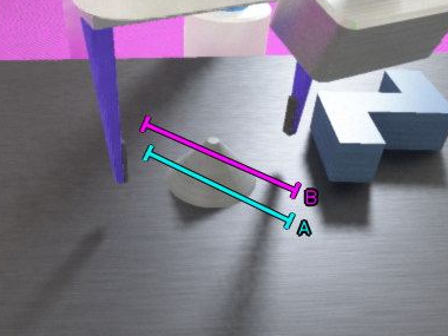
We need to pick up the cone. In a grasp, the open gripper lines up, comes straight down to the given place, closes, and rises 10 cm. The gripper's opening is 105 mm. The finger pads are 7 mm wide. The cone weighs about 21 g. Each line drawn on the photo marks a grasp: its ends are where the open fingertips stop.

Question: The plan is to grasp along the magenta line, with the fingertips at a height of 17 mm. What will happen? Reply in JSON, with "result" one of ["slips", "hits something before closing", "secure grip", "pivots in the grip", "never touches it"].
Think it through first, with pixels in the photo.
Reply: Open fingertips: (145, 124) and (295, 190)
Way in: clear.
The fingers overlap it by 10 mm from their tips.
They meet a corner or a slope.
That's too steep for friction to hold.
Answer: {"result": "slips"}
